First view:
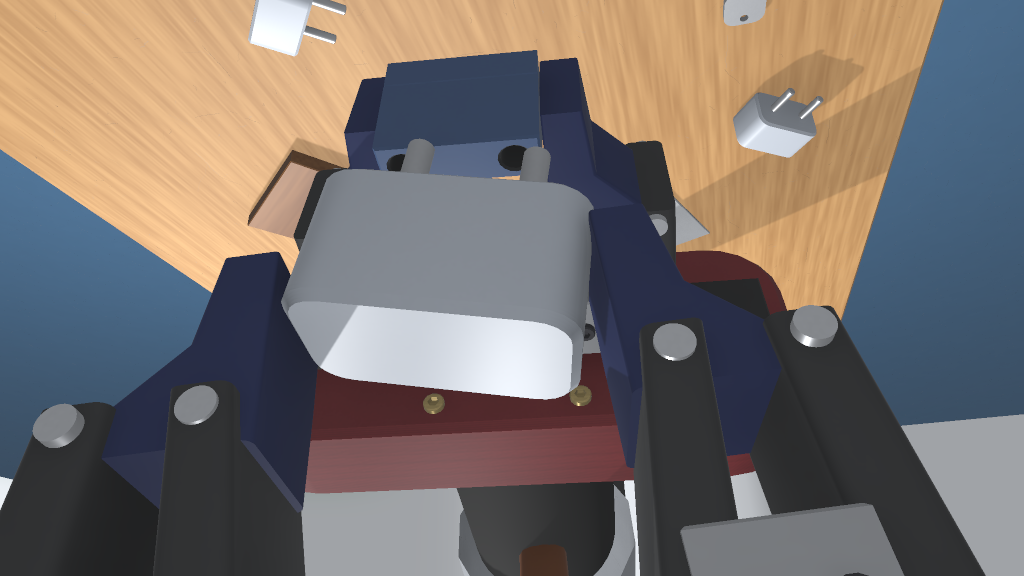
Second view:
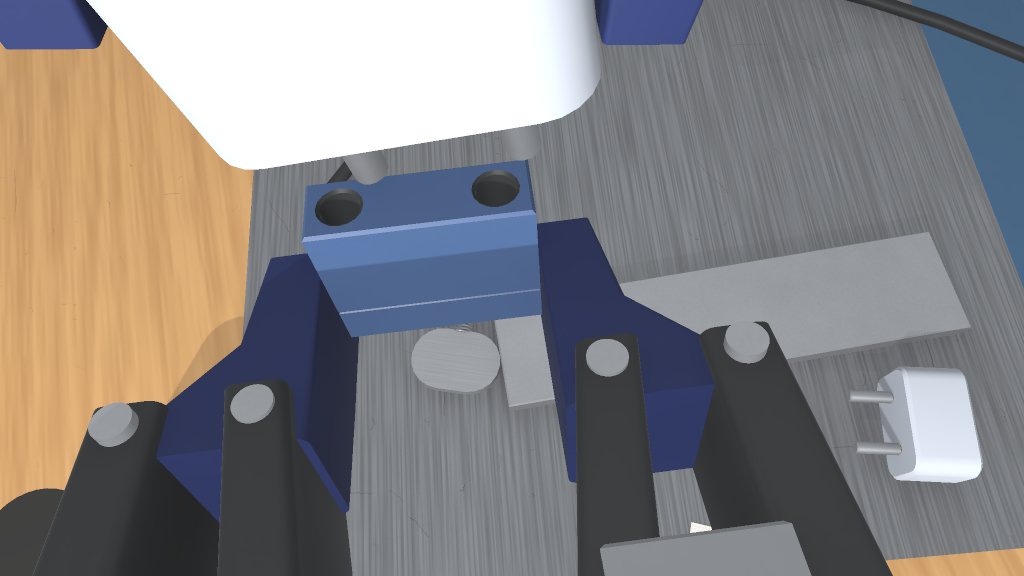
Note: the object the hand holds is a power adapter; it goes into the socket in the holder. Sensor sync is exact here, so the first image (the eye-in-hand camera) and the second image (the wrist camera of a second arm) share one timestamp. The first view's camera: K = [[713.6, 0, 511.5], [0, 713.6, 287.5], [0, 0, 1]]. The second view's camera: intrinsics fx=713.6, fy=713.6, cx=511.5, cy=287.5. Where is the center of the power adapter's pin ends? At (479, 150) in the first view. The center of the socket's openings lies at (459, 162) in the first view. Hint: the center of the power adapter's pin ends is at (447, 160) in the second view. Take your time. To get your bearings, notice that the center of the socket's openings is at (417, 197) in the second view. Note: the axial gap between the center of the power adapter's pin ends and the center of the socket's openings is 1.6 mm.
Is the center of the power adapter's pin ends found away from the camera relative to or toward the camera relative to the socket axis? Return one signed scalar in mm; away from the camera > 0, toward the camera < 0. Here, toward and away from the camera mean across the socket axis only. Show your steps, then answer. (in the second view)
The second view: tip at (447, 160), socket at (417, 197)
The first view: tip at (479, 150), socket at (459, 162)
Let g be the gap along the axis, d the offset away from the second view's camera, and s the offset to the right in the second view
s ≈ 4.5 mm
In the second view it looks 3.4 mm out along the axis: 0.66 g + 0.75 d - 0.03 s = 3.4
In the first view it looks -2.3 mm out along the axis: 0.68 g - 0.69 d - 0.26 s = -2.3
Solving: g = 1.6 mm, d = 3.3 mm
Answer: +3.3
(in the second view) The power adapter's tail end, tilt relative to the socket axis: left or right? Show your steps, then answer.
Tip at (447, 160)
20 mm back along its center line: (391, 31)
If it were straight, that would be at (418, 19)
The difference has a component of 28.7 px left
At about 10.26 px/mm, that's 28.7 / 10.26 = 2.8 mm
Its tail end leans asin(2.8 / 20) = 8° that way, so its tip points right
Answer: left
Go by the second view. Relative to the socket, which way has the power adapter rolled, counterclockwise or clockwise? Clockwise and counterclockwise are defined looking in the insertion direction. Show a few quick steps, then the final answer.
Across its tip, its midline runs from (356, 175) to (541, 145)
Matched to the socket, that would run from (356, 180) to (540, 140)
So it's rolled about 4° clockwise
Answer: clockwise
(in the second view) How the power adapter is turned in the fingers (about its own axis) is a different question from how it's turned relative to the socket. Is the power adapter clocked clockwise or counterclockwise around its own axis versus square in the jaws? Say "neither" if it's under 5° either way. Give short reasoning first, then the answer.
Across its tip, its midline runs from (356, 175) to (541, 145)
Square in the fingers, that would run from (356, 177) to (541, 143)
So it's rolled about 2° clockwise
Answer: neither
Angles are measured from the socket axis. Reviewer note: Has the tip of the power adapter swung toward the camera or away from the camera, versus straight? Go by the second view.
The tip has swung 2° away from the camera.
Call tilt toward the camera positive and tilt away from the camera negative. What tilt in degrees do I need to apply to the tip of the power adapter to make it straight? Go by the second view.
+2°
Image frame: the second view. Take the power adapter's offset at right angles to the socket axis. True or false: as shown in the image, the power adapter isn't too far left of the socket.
True
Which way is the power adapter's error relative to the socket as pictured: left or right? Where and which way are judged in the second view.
Right
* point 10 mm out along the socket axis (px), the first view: (455, 205)
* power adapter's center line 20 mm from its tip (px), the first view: (457, 247)
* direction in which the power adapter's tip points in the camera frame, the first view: [0.13, -0.82, 0.55]
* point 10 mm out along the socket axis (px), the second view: (401, 138)
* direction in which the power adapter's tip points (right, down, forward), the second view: [0.19, 0.48, 0.86]
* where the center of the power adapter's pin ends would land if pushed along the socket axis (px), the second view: (449, 169)
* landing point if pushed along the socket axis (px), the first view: (479, 143)
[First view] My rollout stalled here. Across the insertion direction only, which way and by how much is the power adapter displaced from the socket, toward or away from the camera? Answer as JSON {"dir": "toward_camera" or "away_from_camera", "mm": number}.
{"dir": "toward_camera", "mm": 4.6}
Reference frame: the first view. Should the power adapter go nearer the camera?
No
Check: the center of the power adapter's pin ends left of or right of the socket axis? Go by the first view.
right
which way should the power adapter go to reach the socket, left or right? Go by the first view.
left
